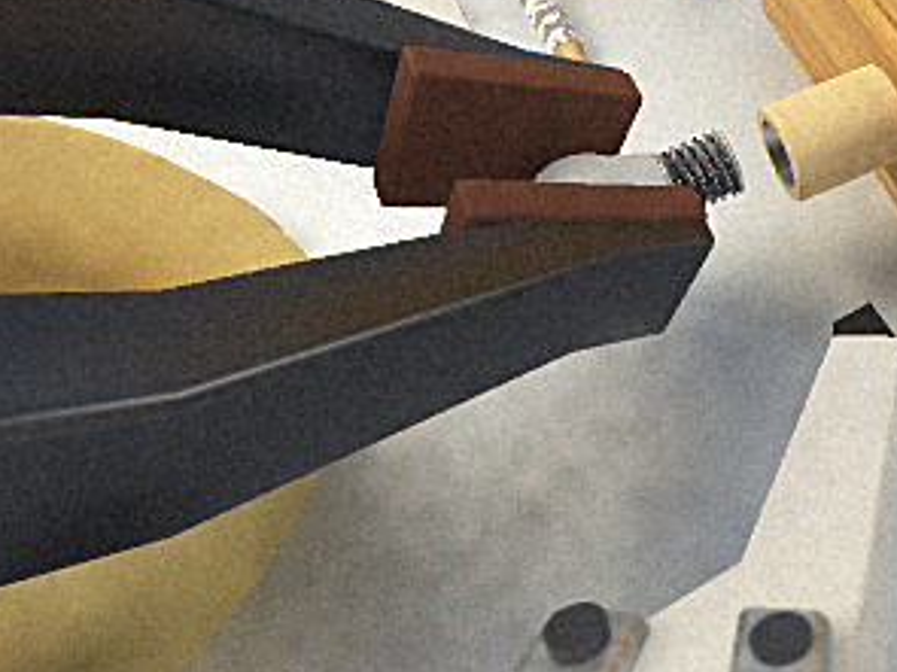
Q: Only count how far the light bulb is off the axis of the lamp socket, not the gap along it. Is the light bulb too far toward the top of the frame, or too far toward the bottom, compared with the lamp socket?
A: Too far toward the top

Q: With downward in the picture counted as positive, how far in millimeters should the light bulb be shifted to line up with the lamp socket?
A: +2.3 mm

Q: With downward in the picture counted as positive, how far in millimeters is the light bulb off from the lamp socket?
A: -2.3 mm
